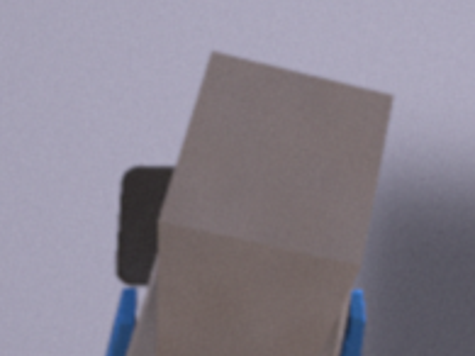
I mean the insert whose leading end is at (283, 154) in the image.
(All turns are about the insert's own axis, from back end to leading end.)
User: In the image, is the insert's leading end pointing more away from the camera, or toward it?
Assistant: toward

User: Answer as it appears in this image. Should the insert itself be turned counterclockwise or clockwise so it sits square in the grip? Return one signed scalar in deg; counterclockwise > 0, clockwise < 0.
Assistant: 12

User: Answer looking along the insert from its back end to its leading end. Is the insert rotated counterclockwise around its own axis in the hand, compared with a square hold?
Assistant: yes
